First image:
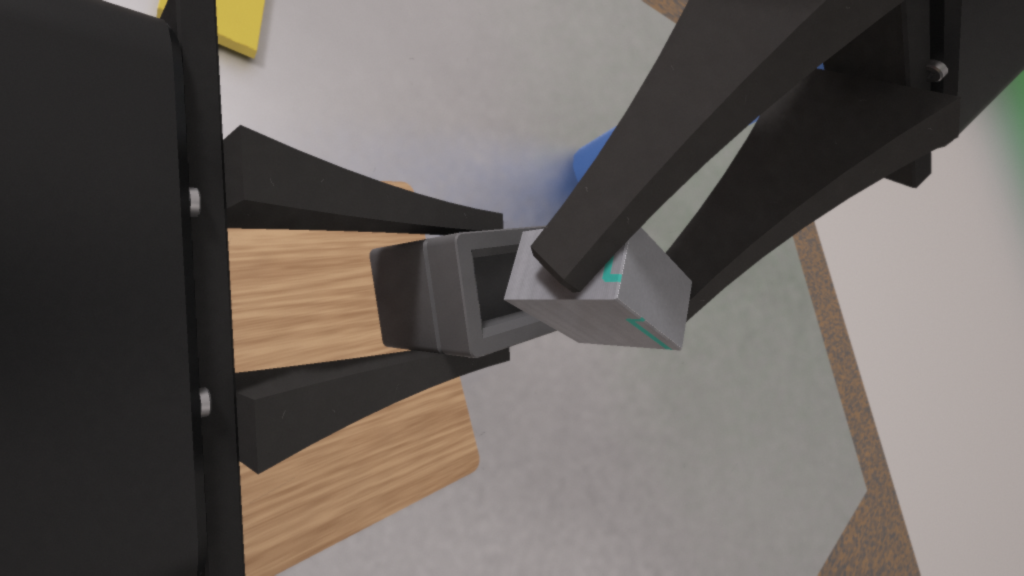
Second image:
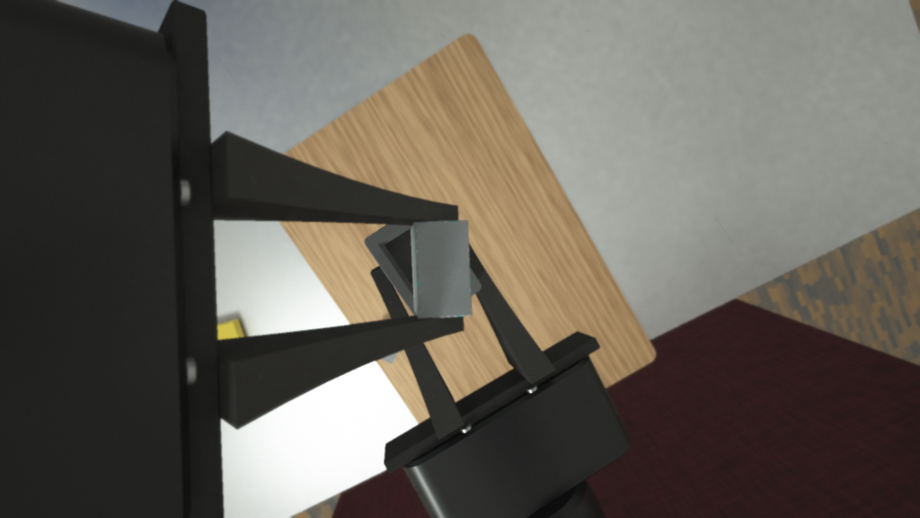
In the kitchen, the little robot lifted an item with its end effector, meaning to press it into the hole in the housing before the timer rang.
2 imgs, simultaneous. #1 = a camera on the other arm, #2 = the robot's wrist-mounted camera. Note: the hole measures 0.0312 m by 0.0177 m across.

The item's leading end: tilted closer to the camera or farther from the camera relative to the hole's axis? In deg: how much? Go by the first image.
Closer, 2 degrees

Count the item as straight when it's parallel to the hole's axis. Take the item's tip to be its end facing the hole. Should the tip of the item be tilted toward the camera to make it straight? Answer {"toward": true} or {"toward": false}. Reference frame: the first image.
{"toward": false}

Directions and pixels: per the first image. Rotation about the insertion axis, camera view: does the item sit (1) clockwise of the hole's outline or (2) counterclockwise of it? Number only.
1

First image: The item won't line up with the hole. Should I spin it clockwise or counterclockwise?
Spin it 32° counterclockwise.

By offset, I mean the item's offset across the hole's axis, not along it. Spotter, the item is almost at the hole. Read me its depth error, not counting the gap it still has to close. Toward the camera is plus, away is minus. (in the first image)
+2.4 mm

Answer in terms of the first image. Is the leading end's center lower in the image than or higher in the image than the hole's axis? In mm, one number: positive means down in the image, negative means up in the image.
2.0

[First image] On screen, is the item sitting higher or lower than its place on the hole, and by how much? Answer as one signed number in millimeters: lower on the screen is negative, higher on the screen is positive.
-2.0 mm

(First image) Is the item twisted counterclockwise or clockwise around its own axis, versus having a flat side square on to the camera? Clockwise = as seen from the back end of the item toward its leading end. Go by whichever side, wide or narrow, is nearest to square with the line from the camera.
Clockwise
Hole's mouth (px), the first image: (526, 284)
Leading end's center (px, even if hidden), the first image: (551, 291)
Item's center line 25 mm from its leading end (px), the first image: (644, 289)
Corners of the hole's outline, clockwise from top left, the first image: (478, 257), (558, 246), (565, 306), (487, 328)
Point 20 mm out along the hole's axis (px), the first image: (587, 281)
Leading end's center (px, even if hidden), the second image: (434, 268)
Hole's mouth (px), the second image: (424, 264)
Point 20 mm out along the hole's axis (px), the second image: (429, 266)
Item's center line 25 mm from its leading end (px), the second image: (442, 269)
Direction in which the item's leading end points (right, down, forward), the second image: [-0.16, 0.02, 0.99]
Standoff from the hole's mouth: 10.7 mm
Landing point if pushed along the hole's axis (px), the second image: (431, 267)
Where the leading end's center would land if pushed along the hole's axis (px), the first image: (520, 291)
